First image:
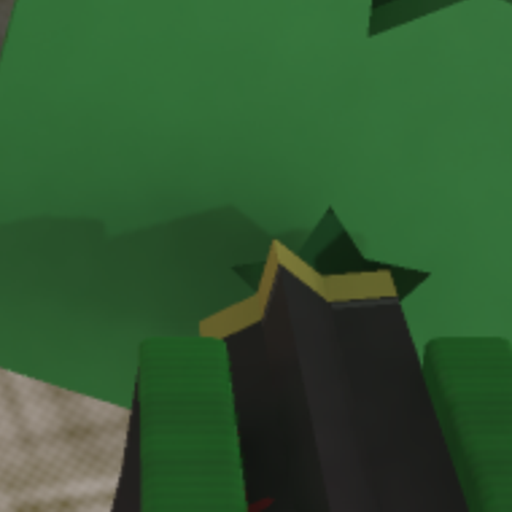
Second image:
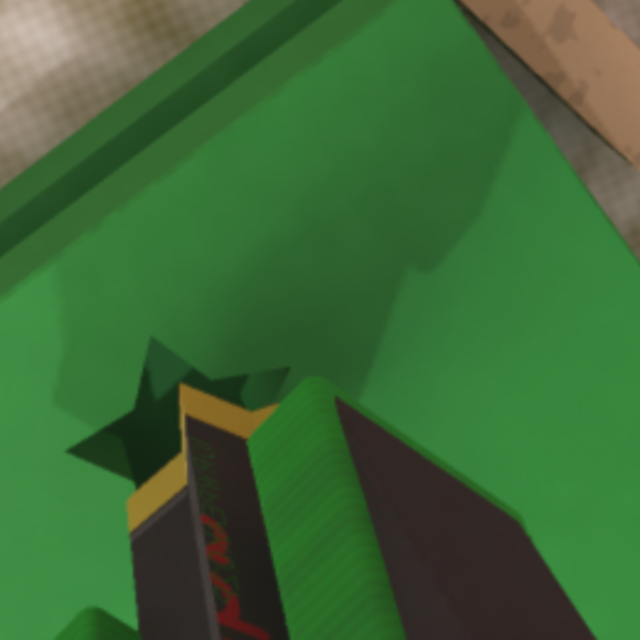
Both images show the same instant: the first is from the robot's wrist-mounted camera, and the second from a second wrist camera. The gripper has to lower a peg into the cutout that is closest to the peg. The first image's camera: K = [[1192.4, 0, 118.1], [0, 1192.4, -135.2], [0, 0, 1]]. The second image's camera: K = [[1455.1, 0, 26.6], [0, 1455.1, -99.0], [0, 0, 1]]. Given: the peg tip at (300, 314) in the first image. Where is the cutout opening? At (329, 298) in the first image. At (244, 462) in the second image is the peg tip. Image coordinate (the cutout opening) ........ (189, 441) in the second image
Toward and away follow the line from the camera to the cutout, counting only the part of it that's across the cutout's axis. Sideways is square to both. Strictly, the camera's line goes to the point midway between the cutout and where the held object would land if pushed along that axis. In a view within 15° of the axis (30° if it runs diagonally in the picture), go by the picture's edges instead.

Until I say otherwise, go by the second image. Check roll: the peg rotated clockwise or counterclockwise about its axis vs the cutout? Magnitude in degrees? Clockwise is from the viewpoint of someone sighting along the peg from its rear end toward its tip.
Counterclockwise, 15°
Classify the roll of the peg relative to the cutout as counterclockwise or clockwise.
Counterclockwise
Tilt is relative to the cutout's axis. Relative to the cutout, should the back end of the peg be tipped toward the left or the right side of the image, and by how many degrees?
Toward the right side, 7 degrees
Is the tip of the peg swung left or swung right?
It's swung right.
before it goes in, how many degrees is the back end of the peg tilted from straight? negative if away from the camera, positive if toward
-2°
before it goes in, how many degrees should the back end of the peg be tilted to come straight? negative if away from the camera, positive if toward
+2°
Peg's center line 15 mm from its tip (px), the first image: (321, 409)
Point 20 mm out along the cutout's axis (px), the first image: (339, 413)
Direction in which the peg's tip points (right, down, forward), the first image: [0.00, -0.30, 0.95]
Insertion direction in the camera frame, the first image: [0.12, -0.26, 0.96]
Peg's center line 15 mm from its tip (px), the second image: (269, 578)
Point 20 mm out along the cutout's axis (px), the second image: (238, 576)
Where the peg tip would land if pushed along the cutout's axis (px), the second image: (228, 422)
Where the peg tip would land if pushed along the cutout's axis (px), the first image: (298, 281)
